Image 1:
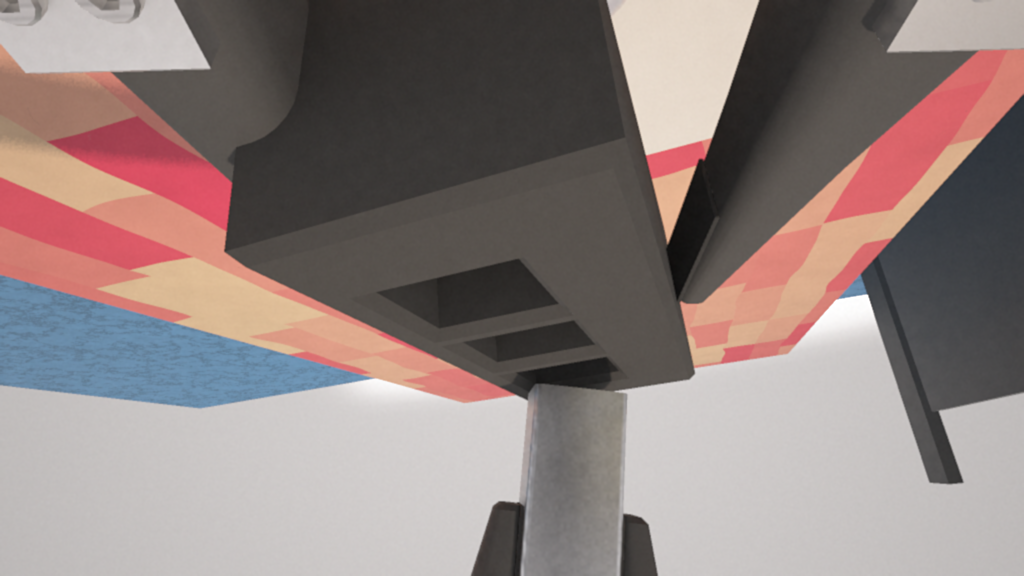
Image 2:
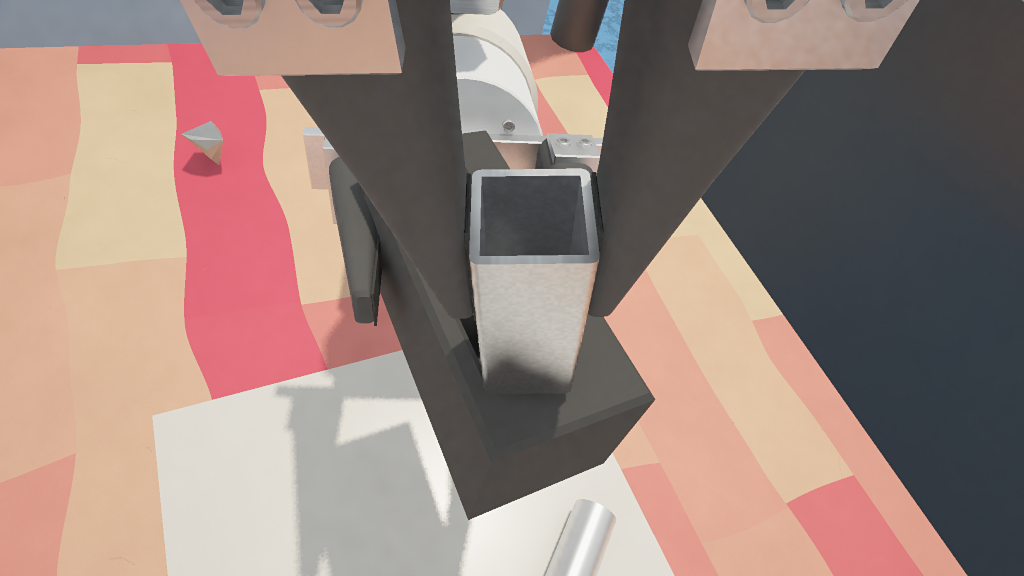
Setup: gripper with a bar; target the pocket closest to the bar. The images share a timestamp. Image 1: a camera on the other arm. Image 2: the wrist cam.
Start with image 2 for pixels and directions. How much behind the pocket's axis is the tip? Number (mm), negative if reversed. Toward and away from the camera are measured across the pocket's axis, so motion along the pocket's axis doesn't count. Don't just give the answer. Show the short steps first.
Image 2: tip at (526, 353), pocket at (513, 337)
Image 1: tip at (574, 394), pocket at (566, 377)
Let g be the gap along the axis, d the offset away from image 2's camera, and s the offset to the right in image 2
s ≈ 4.3 mm
In image 2 it looks -2.8 mm out along the axis: 0.57 g + 0.82 d - 0.02 s = -2.8
In image 1 it looks 4.0 mm out along the axis: 0.98 g - 0.19 d + 0.1 s = 4.0
Solving: g = 2.6 mm, d = -5.1 mm
Final answer: -5.1
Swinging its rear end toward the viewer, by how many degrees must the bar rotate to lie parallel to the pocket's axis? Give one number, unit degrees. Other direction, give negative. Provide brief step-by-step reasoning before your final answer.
Tip at (526, 353)
30 mm back along its center line: (529, 282)
If it were straight, that would be at (557, 273)
The difference has a component of 15.7 px toward the viewer
At about 3.9 px/mm, that's 15.7 / 3.9 = 4.0 mm
Its rear end leans asin(4.0 / 30) = 8° that way, so its tip points away from the viewer
Final answer: -8
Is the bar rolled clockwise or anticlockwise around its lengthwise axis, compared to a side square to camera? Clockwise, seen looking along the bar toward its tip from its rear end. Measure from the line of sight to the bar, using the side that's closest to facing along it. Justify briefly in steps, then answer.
Across its tip, its midline runs from (484, 354) to (569, 353)
Square to the camera, that would run from (484, 351) to (569, 355)
So it's rolled about 4° anticlockwise
Final answer: anticlockwise
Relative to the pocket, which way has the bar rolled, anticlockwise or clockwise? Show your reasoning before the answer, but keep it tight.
Across its tip, its midline runs from (484, 354) to (569, 353)
Matched to the pocket, that would run from (487, 369) to (564, 338)
So it's rolled about 24° clockwise
Final answer: clockwise
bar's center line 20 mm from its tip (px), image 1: (569, 485)
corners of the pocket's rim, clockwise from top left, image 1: (507, 375), (602, 359), (620, 378), (537, 391)
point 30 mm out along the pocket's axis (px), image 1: (585, 523)
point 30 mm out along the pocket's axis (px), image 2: (540, 257)
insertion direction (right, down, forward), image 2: [-0.18, 0.61, 0.77]
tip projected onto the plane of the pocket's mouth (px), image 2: (524, 359)
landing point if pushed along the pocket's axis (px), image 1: (573, 382)
